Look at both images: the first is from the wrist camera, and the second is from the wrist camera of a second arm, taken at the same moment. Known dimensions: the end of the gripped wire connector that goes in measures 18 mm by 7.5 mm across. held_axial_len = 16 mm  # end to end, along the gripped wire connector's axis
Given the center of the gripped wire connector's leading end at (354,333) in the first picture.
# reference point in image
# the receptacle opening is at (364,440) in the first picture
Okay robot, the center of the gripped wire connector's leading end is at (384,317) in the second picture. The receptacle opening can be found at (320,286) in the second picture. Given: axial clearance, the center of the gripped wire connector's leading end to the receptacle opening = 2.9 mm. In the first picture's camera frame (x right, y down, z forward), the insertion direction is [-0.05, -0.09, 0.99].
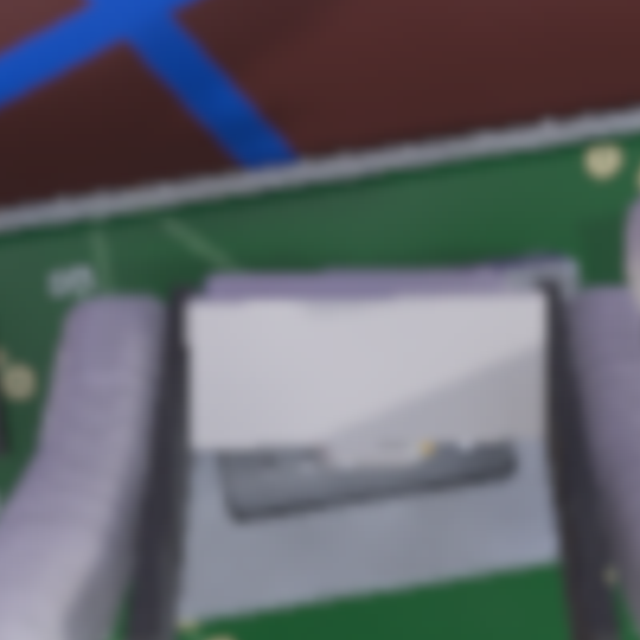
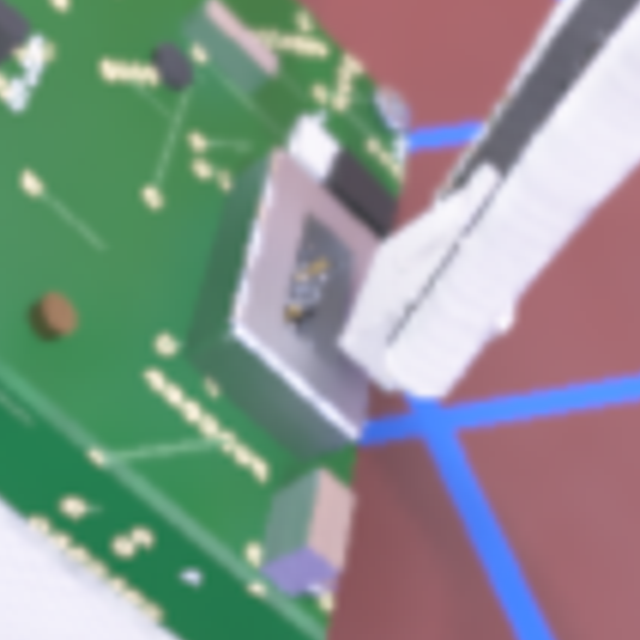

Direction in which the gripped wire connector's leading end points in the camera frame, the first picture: [-0.09, -0.16, 0.98]

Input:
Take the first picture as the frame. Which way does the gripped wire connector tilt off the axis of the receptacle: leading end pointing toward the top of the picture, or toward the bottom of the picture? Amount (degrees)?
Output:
4° up
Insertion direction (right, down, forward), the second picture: [-0.70, 0.43, 0.57]
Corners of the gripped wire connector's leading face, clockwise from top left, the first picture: (204,275), (501,269), (502,390), (208,398)

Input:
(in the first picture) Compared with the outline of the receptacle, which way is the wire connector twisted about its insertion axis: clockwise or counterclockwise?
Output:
It's twisted clockwise.
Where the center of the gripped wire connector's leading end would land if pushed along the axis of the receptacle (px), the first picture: (354,330)

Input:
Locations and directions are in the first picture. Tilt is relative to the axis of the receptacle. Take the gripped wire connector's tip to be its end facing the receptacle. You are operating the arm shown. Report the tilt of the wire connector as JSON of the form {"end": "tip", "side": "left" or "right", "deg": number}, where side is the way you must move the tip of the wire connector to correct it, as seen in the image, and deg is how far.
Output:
{"end": "tip", "side": "right", "deg": 2}

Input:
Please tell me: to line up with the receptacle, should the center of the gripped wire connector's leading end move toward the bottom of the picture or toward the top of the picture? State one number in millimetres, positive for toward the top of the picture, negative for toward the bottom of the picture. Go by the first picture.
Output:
-6.8

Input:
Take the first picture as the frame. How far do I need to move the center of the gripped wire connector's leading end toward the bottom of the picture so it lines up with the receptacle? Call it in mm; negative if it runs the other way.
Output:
6.8
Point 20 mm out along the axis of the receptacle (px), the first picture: (370,478)
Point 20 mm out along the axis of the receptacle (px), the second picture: (470,195)
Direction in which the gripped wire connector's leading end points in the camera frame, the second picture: [-0.65, 0.45, 0.61]
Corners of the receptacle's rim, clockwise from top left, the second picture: (306,207), (355,254), (334,370), (281,322)
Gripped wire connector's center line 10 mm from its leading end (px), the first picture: (363,356)
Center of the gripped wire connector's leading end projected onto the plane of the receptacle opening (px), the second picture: (362,330)

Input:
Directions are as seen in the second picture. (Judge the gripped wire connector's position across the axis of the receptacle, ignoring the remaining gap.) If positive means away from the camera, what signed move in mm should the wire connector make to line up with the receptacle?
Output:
-3.1 mm
